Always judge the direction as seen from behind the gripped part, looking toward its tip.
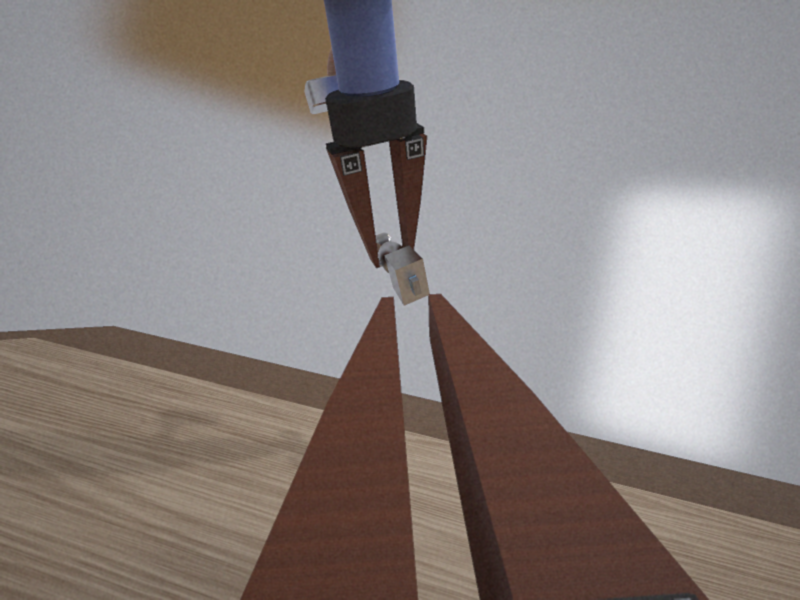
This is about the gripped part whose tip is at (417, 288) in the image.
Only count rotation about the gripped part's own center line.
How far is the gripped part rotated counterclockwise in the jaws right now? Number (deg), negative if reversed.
-6
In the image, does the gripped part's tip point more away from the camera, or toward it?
Toward
